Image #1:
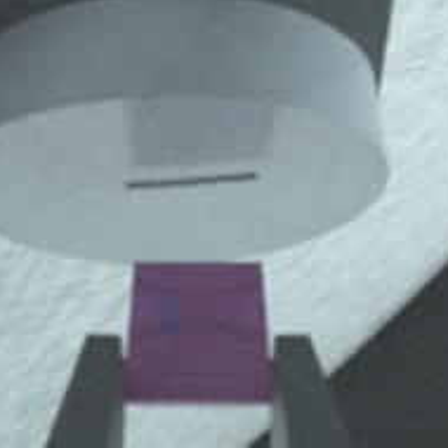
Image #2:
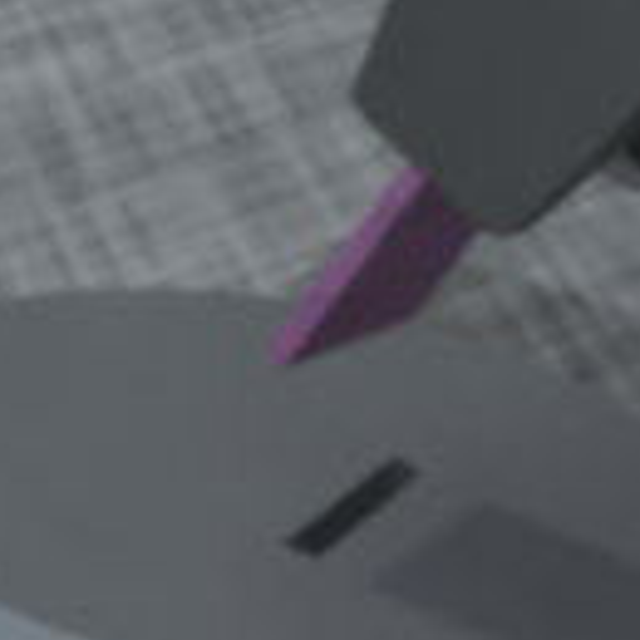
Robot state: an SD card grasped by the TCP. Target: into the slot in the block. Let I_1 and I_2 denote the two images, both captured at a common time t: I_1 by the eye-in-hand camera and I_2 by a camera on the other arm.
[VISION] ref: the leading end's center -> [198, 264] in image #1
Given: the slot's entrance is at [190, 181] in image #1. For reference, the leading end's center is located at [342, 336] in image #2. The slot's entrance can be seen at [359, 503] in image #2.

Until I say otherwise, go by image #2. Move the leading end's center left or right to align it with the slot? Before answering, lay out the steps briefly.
Leading end at [342, 336], slot at [359, 503]
Gap along the axis ≈ 15.6 mm
Pushed straight in, it lands at [314, 489]
Its miss has a component of 46.2 px left
Scale that way ≈ 10.68 px/mm
Offset = 46.2 / 10.68 = 4.3 mm
Answer: Right
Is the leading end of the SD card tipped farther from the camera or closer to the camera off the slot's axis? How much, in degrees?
Farther, 10°
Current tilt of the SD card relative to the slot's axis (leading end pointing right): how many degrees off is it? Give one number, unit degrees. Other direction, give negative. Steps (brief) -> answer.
Leading end at [342, 336]
10 mm back along its center line: [401, 257]
If it were straight, that would be at [360, 234]
The difference has a component of 44.7 px right
At about 11.09 px/mm, that's 44.7 / 11.09 = 4.0 mm
Its rear end leans asin(4.0 / 10) = 24° that way, so its leading end points left
Answer: -24
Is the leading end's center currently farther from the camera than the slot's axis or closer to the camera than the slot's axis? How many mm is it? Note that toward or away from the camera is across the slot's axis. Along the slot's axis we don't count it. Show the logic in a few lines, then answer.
Image #2: leading end at [342, 336], slot at [359, 503]
Image #1: leading end at [198, 264], slot at [190, 181]
Let g be the gap along the axis, d the offset away from image #2's camera, and s the offset to the right in image #2
s ≈ -4.3 mm
In image #2 it looks 14.7 mm out along the axis: 0.91 g + 0.42 d = 14.7
In image #1 it looks 0.7 mm across the axis (right is positive): -0.9 d - 0.44 s = 0.7
Solving: g = 15.5 mm, d = 1.3 mm
Answer: Farther, 1.3 mm
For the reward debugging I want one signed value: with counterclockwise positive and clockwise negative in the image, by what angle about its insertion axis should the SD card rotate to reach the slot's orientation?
6°
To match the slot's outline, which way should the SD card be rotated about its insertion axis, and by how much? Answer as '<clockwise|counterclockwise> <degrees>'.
counterclockwise 6
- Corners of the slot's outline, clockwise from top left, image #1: [122, 182], [257, 172], [258, 179], [126, 189]
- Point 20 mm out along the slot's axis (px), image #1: [195, 280]
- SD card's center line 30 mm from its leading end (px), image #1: [198, 394]
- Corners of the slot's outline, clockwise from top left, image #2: [281, 544], [395, 456], [428, 467], [318, 557]
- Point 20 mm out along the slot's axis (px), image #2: [396, 305]
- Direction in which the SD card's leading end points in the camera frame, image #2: [-0.55, 0.72, 0.41]
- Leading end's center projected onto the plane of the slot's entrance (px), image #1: [194, 190]
